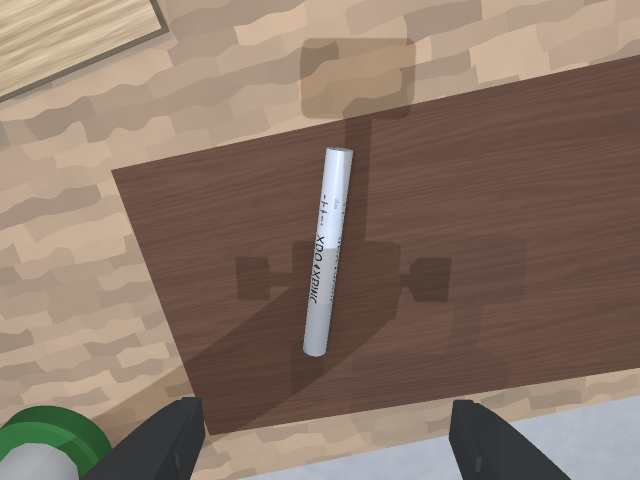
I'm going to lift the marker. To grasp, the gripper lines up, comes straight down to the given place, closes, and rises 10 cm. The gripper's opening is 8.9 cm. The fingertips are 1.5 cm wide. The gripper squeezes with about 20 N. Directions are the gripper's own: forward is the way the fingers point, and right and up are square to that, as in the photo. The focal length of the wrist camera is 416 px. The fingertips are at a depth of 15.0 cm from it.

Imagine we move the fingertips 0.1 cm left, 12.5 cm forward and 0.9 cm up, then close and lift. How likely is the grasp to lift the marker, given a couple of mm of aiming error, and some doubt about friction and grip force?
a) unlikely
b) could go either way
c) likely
a

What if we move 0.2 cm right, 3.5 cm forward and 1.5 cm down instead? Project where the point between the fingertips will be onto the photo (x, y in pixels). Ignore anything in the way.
[330, 388]

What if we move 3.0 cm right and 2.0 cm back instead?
[421, 465]

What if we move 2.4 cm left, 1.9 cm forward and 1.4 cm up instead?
[265, 353]
